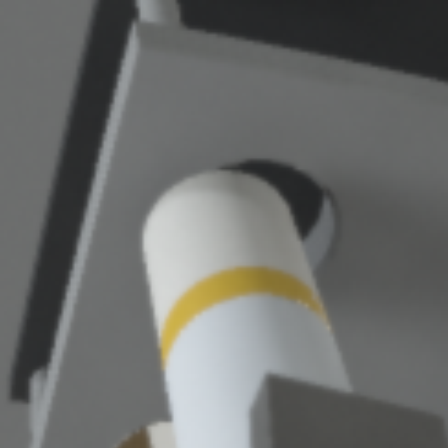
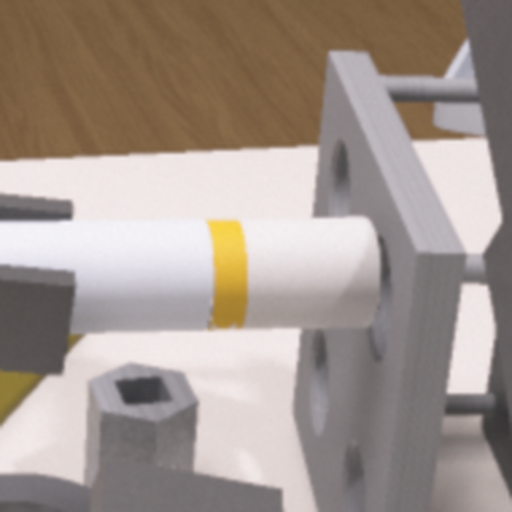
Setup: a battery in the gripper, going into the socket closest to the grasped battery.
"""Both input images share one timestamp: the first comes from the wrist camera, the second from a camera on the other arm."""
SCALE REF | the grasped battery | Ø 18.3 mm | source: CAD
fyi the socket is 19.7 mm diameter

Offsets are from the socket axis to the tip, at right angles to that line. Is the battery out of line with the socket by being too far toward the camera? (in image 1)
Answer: Yes
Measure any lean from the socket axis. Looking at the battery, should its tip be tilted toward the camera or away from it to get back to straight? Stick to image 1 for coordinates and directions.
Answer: toward
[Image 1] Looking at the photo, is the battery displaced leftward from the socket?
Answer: Yes
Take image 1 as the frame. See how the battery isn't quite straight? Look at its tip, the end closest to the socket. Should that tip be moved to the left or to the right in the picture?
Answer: Right
